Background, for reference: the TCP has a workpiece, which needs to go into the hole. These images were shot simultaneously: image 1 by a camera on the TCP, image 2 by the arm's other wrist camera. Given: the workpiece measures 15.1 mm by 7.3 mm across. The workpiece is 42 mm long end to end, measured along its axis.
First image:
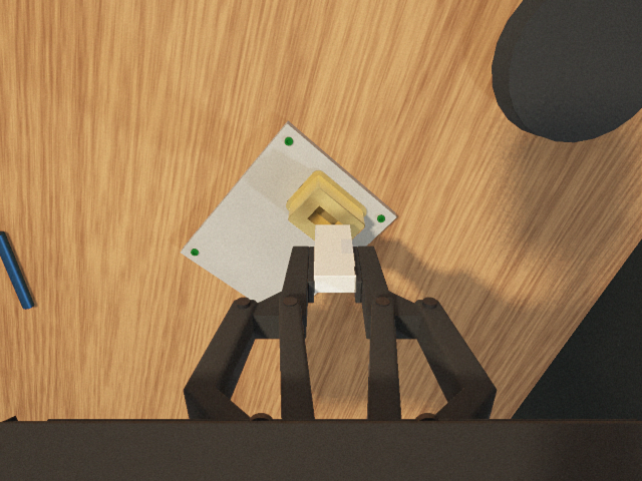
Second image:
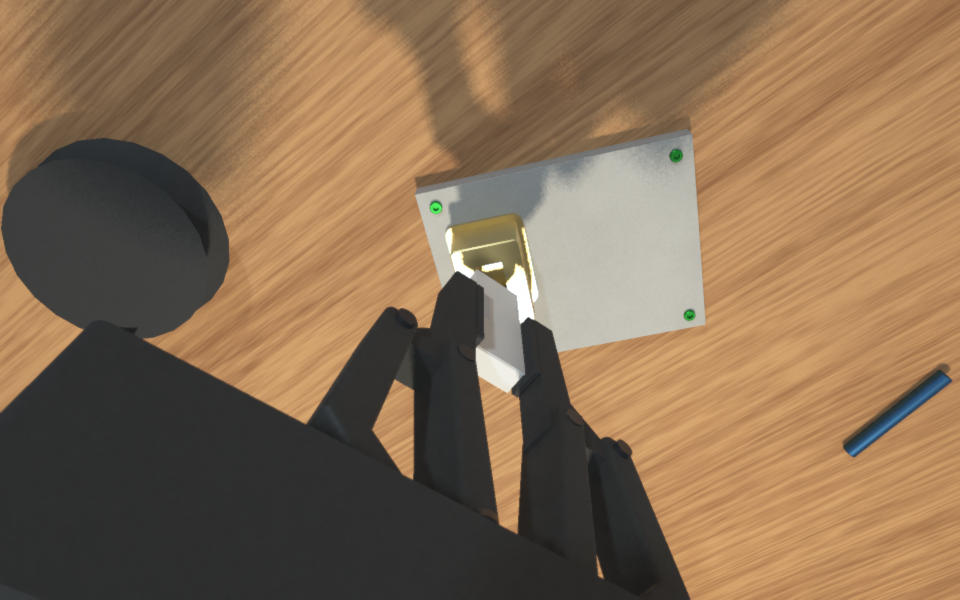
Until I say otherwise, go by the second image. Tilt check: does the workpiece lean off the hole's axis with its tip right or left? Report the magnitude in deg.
0.0 degrees
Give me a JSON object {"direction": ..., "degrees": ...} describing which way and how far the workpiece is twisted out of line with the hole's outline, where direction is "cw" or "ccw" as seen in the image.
{"direction": "ccw", "degrees": 41.2}
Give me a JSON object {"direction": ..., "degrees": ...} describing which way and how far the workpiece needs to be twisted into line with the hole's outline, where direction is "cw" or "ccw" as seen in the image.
{"direction": "cw", "degrees": 41.2}
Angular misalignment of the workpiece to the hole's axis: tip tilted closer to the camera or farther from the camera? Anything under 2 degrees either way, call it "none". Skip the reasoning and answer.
none
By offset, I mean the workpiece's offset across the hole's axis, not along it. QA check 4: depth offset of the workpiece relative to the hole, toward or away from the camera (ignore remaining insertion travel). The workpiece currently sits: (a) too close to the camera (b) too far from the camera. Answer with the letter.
a
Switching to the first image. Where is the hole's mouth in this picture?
(326, 222)
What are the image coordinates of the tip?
(332, 231)
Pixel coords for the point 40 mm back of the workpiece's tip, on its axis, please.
(334, 282)
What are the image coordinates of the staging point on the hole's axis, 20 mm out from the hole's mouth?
(327, 244)
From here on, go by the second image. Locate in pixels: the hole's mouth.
(493, 287)
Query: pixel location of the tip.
(490, 290)
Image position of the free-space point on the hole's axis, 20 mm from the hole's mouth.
(495, 320)
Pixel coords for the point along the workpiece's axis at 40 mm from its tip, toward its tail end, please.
(492, 366)
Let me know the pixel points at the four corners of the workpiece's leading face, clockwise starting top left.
(477, 270), (515, 294), (502, 309), (464, 285)
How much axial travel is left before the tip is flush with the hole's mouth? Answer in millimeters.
6 mm
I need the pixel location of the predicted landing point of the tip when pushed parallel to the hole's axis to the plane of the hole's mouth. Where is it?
(489, 280)
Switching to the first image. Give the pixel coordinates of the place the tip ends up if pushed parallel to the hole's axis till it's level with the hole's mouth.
(332, 225)
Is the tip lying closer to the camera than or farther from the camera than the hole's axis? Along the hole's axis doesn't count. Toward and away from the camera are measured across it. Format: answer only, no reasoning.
Farther
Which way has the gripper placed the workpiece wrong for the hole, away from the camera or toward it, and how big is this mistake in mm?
Away from the camera, 1 mm.
